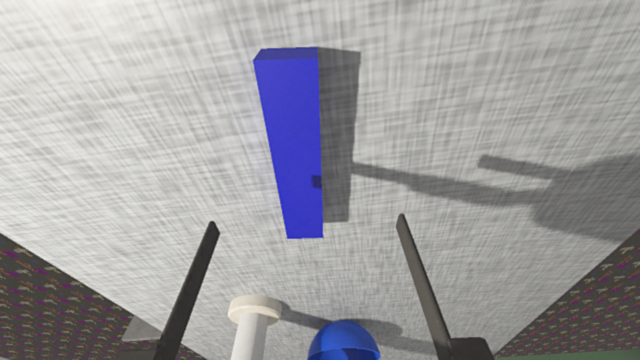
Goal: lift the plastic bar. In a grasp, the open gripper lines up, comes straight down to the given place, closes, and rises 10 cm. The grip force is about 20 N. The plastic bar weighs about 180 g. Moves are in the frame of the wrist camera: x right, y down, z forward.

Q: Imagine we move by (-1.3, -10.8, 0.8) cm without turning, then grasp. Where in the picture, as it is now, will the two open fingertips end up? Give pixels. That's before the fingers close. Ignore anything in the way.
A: (202, 55) and (371, 47)

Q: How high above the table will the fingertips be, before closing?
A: 1.2 cm

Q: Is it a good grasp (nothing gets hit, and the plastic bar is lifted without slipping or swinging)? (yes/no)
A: yes

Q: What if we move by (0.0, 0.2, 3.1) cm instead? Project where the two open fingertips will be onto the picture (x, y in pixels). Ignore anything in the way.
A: (236, 221) and (382, 215)

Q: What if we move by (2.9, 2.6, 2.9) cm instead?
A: (275, 253) and (423, 248)

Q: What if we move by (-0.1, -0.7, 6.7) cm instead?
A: (249, 203) and (371, 198)

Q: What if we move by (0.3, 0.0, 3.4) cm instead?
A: (241, 217) and (386, 212)
